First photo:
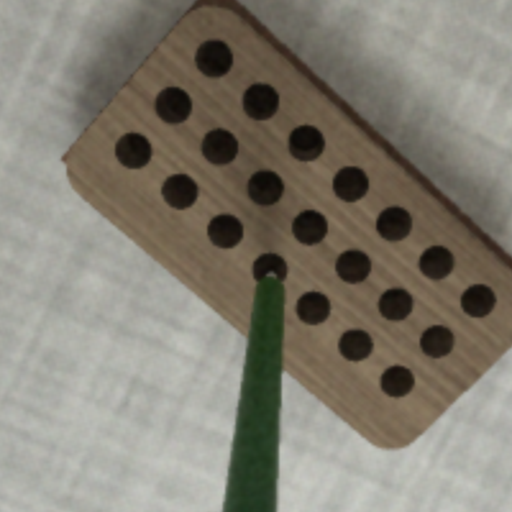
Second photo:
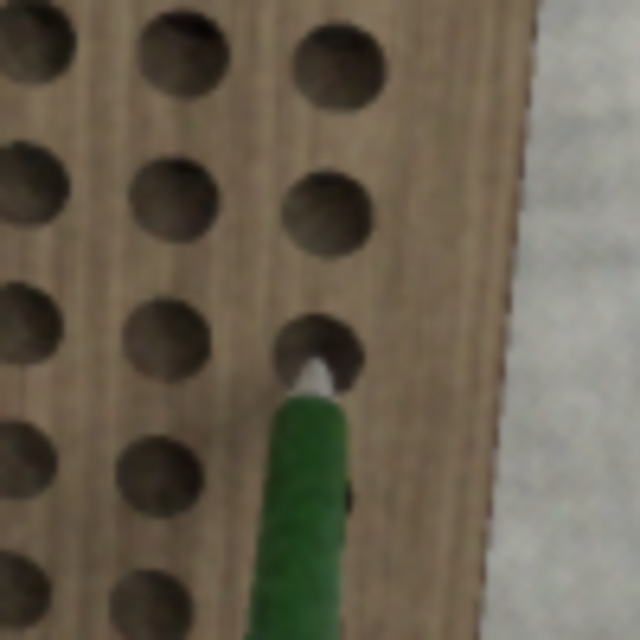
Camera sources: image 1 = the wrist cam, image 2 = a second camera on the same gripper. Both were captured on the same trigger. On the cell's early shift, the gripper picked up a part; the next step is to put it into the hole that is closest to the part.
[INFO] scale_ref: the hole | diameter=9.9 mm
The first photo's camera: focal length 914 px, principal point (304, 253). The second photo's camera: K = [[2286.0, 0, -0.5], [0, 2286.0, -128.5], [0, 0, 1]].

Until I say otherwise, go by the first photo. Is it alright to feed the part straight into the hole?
Yes. It's lined up and straight, so guide it straight in.
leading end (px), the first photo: (271, 271)
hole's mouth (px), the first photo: (269, 270)
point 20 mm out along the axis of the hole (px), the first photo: (267, 291)
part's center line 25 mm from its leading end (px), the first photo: (269, 299)
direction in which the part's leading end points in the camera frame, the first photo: [-0.01, -0.25, 0.97]
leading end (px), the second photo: (317, 351)
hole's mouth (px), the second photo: (317, 356)
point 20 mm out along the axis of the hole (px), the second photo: (310, 443)
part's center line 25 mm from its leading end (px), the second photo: (307, 462)
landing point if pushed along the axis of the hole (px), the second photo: (317, 350)
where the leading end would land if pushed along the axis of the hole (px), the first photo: (271, 271)
